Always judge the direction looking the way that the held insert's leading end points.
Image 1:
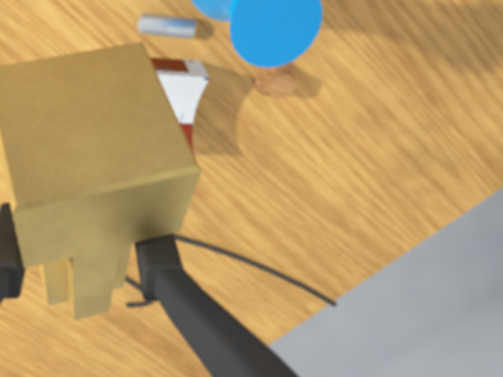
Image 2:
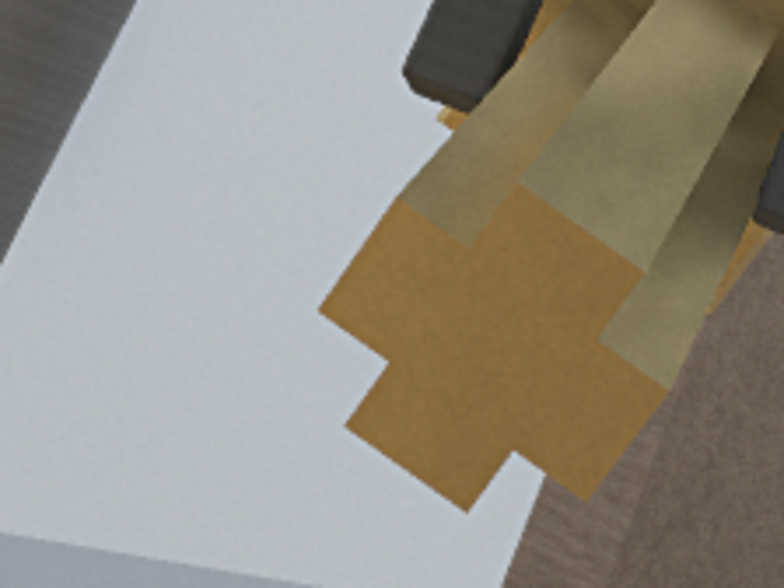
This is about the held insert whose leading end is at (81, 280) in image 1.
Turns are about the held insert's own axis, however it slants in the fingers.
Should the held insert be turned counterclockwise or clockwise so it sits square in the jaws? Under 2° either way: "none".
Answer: clockwise
